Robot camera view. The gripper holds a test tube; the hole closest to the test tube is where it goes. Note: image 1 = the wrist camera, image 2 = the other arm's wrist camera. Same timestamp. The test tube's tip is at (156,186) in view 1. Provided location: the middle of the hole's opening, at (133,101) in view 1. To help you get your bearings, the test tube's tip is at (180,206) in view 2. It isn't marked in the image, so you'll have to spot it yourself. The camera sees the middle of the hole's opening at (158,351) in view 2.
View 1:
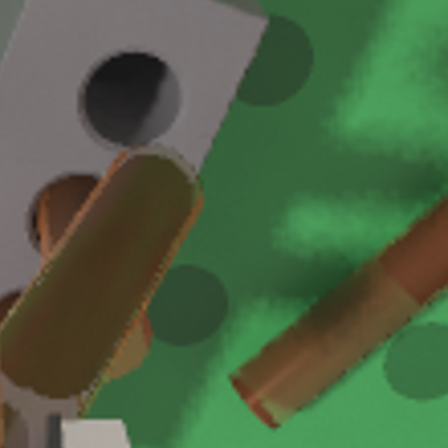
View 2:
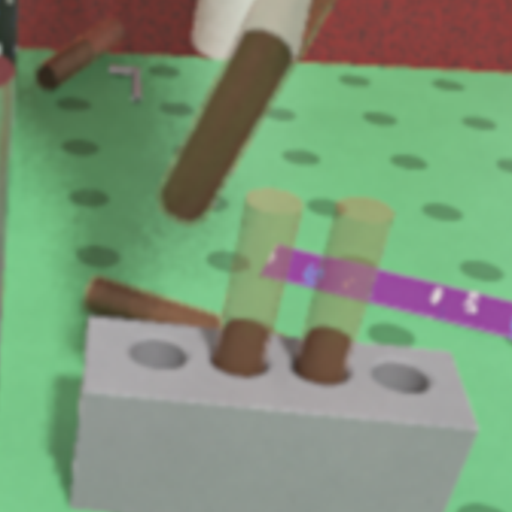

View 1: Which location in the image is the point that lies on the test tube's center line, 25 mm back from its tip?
(94,286)

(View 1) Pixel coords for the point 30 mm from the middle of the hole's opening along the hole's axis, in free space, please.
(156,174)

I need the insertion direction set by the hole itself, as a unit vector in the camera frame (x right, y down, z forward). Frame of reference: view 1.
[0.01, -0.44, 0.90]

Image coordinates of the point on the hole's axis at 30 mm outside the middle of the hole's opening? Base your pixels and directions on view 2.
(177,233)

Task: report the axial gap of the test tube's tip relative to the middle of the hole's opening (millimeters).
37 mm

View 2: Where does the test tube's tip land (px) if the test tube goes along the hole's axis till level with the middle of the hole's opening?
(157,353)

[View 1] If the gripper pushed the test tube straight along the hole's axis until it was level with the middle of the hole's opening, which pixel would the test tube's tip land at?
(127,96)

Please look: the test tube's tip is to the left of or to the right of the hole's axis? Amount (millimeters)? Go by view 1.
0 mm

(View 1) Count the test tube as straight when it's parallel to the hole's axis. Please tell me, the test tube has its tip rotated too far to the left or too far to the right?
Too far to the right.

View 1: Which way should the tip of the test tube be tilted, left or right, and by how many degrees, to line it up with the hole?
Left, 23 degrees

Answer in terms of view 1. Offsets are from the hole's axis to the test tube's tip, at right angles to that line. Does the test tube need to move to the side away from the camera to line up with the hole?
Yes
